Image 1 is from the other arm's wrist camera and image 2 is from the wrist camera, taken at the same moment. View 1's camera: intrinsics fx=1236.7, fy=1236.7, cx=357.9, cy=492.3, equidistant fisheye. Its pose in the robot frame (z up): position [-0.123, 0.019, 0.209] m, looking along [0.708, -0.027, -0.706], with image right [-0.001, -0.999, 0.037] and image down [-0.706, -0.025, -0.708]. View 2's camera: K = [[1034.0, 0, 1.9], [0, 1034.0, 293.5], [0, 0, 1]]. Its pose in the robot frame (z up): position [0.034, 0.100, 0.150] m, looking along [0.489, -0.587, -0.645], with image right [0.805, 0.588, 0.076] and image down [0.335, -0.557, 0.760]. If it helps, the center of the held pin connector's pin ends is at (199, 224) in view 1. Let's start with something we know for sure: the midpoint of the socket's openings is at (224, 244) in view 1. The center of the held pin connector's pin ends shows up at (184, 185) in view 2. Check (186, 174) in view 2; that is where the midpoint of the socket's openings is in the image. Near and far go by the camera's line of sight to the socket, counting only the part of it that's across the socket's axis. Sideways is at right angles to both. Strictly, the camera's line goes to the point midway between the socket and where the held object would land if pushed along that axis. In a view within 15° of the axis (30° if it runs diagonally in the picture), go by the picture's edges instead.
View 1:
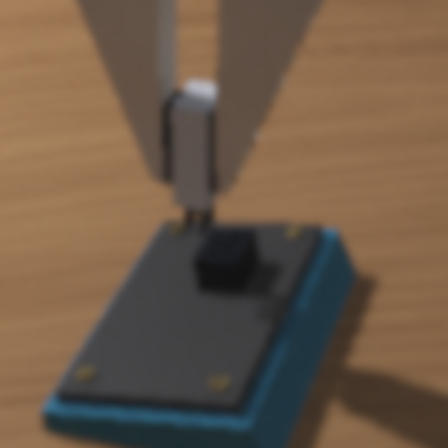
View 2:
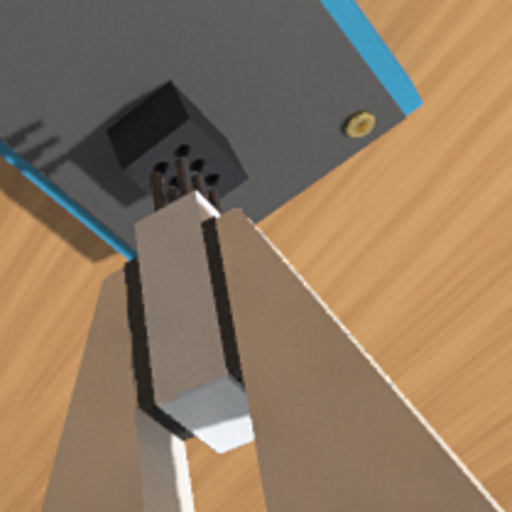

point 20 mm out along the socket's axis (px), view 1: (210, 167)
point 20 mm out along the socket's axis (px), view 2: (237, 279)
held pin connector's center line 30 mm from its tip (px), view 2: (219, 394)
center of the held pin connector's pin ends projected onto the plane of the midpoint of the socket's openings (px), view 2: (160, 134)
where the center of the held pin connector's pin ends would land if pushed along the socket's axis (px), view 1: (207, 263)
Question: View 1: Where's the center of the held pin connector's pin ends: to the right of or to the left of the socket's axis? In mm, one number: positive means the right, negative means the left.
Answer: -4.5
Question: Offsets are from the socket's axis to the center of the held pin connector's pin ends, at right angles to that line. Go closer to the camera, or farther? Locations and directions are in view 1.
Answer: Farther.
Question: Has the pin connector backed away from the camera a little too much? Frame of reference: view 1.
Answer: No
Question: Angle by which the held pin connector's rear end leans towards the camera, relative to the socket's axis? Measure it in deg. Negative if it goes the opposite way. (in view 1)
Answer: 7
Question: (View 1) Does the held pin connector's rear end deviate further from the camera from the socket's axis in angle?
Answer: no
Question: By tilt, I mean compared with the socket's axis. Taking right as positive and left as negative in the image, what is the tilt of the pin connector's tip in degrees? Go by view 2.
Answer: 11°
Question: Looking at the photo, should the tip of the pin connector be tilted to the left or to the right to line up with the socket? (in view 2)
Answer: To the left.
